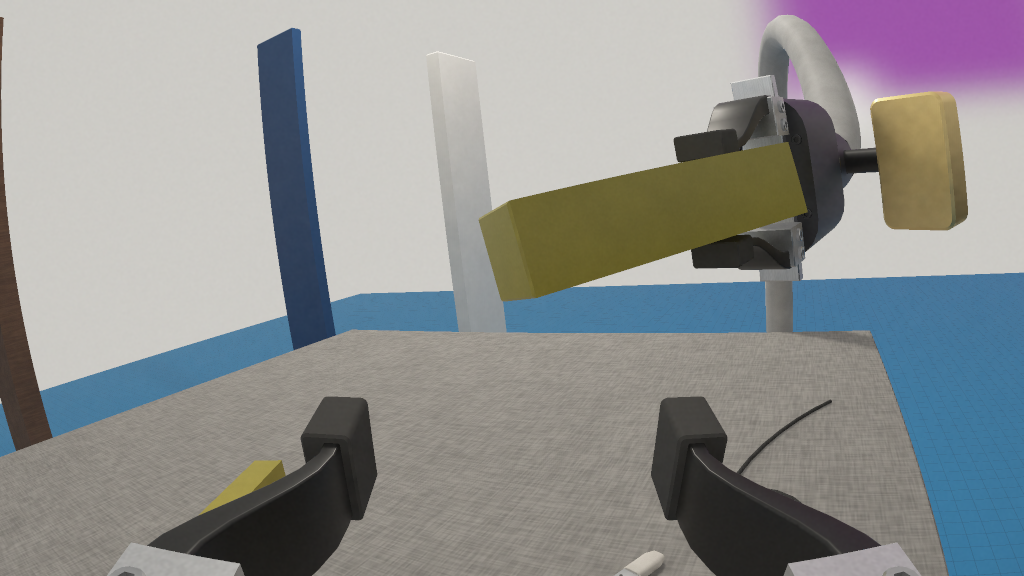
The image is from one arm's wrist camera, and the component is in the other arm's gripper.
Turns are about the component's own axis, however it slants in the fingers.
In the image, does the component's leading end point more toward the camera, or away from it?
Toward

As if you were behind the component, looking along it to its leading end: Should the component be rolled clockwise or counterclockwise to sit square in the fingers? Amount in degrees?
9° counterclockwise

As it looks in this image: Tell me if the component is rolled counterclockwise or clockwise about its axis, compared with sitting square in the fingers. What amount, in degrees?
9° counterclockwise

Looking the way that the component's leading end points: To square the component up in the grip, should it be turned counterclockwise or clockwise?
Counterclockwise
